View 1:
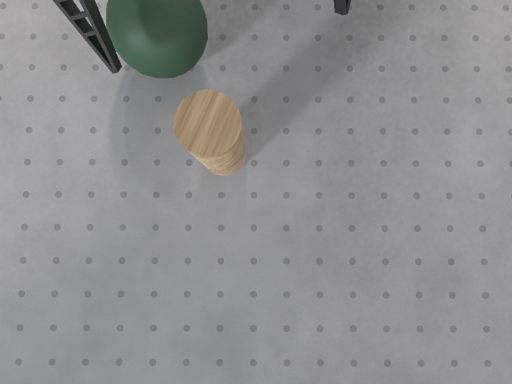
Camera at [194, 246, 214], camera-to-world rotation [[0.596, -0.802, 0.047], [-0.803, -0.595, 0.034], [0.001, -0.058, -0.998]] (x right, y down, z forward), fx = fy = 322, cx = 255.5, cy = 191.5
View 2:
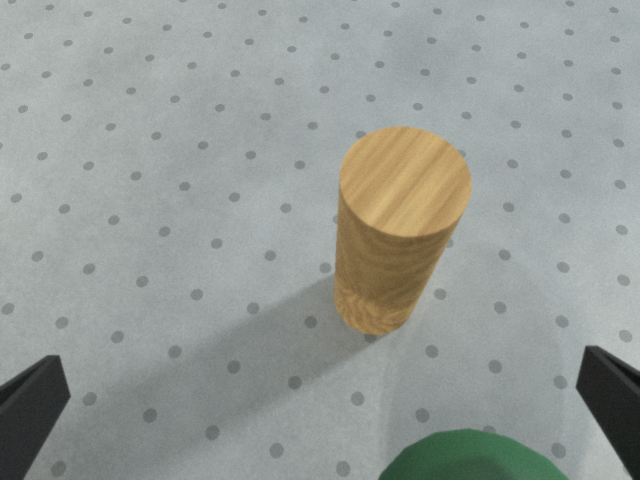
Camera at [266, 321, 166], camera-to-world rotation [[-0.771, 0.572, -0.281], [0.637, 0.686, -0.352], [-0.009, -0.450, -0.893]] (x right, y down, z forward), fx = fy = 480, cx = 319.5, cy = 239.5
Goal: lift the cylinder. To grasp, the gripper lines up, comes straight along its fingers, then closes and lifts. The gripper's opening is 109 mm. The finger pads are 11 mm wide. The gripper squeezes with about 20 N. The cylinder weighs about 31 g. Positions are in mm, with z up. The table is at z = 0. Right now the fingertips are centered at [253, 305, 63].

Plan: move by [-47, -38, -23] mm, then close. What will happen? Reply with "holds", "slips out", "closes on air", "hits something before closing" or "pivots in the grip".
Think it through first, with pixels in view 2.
Open fingertips: [185, 195] and [537, 189]
Their height above the table: 40 mm
Way in: clear.
The fingers overlap it by 49 mm from their tips.
Width at the pads: 29 mm
Once gripped, the pads press on it head-on.
Weight: about 31 g
Center of mass: [385, 250]
The pads can hold that.
Answer: holds

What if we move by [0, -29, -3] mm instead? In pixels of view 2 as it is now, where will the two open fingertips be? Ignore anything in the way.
[16, 282] and [473, 274]

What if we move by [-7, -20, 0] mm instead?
[55, 288] and [528, 279]
